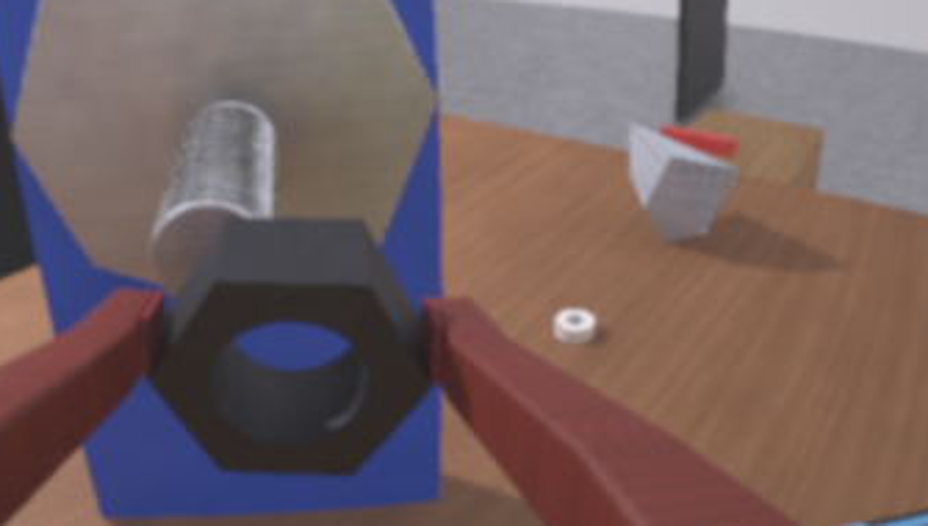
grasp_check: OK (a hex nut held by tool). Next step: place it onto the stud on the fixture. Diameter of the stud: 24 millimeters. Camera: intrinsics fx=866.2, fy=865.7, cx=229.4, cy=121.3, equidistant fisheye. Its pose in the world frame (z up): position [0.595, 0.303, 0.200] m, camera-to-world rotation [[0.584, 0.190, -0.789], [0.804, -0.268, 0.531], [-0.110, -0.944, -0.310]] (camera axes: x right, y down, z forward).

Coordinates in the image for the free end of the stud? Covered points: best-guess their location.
x=211, y=259

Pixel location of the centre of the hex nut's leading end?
x=292, y=314

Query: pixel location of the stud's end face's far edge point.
x=208, y=309

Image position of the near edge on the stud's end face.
x=214, y=206

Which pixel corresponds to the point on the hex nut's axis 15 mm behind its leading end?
x=290, y=366

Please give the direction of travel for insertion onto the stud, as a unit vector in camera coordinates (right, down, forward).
[0.06, -0.32, 0.95]

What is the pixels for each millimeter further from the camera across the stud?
4.8

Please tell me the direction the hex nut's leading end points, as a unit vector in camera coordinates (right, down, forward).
[0.08, -0.37, 0.93]

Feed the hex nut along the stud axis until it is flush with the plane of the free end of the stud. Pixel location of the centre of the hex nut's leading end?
x=292, y=283

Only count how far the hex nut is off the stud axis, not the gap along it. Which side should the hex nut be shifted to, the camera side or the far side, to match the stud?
The camera side, 3.8 mm.

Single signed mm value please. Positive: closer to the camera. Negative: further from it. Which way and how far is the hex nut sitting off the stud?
-3.8

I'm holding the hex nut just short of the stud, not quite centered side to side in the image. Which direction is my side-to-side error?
Rightward.

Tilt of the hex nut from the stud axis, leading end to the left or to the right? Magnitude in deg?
1.2 deg right

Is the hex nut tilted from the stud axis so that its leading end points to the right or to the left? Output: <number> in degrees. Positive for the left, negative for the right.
-1.2

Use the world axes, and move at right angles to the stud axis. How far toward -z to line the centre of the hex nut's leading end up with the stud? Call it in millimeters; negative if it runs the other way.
-6.3

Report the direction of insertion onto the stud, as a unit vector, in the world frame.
[-0.77, 0.64, 0.00]

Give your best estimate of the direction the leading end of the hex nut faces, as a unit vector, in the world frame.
[-0.75, 0.66, 0.05]

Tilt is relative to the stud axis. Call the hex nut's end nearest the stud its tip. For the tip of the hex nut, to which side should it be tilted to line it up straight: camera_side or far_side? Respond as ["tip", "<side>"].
["tip", "far_side"]
